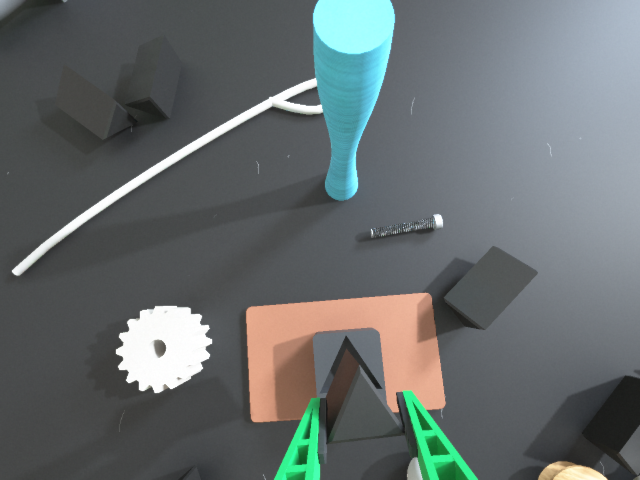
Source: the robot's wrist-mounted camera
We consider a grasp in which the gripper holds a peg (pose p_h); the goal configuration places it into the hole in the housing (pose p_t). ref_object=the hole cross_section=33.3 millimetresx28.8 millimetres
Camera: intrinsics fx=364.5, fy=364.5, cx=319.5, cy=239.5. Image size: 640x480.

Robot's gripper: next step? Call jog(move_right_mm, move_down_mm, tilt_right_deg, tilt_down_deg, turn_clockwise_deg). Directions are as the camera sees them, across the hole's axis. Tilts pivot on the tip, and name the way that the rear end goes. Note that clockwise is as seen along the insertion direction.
jog(1.2, 0.4, -4, 0, 1)
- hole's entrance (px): (349,372)
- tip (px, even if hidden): (349,384)
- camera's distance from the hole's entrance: 20.7 cm
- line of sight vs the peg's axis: 14°
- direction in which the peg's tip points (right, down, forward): [-0.03, 0.17, 0.99]
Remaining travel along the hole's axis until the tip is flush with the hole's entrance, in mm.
Hard to tell when looking along the axis: probably 18 to 40 mm. A side view would help.
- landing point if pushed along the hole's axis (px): (347,371)
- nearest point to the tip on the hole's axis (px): (352,385)
